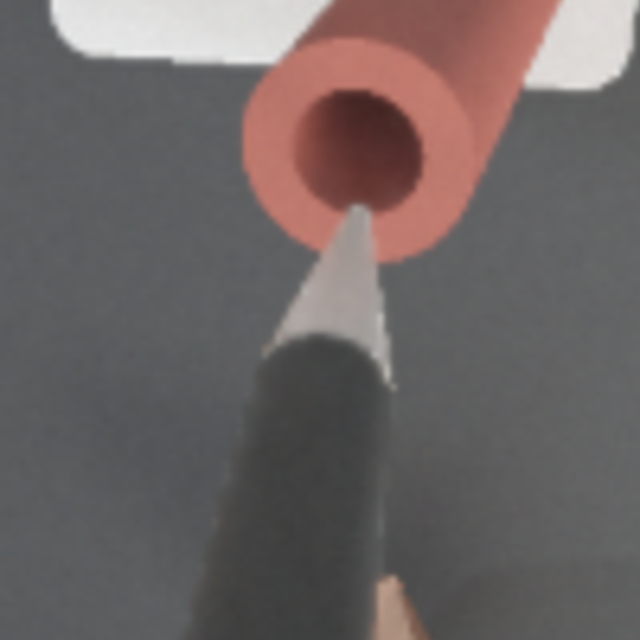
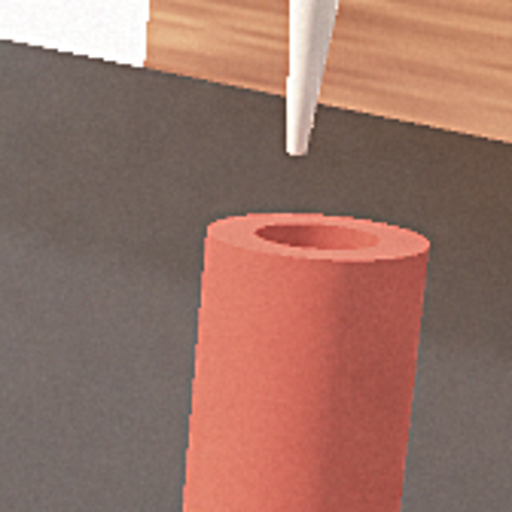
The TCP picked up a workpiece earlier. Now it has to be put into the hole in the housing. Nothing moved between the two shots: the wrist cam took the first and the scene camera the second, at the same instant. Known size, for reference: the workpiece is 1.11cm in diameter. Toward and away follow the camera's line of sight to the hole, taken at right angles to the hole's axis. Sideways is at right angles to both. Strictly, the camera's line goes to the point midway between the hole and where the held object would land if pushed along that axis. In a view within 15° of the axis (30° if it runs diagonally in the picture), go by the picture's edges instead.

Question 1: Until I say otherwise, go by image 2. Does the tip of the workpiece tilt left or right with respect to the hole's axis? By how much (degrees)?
1° left
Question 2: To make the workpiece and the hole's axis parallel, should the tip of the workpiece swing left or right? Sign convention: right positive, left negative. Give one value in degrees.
1
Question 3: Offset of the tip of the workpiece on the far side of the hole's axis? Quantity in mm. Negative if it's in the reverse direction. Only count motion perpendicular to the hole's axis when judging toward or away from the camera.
-0.9
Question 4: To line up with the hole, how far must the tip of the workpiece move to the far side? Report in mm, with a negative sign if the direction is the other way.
0.9
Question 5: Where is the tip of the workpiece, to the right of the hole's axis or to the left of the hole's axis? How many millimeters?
3.4 mm left
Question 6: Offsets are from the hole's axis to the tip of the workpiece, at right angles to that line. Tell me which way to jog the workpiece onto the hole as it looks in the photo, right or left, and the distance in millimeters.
Right, 3.4 millimeters
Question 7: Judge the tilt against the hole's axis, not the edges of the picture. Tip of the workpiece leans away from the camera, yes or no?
Yes
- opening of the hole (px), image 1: [357, 153]
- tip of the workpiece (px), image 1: [358, 214]
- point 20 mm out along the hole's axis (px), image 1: [306, 235]
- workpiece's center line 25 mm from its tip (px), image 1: [342, 294]
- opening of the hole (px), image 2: [318, 236]
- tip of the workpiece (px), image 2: [296, 151]
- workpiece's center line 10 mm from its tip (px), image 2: [306, 69]
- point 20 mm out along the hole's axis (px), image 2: [335, 62]
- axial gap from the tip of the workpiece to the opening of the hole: 9.9 mm
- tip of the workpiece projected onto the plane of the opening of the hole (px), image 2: [288, 235]
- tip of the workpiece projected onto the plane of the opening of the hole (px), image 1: [381, 175]
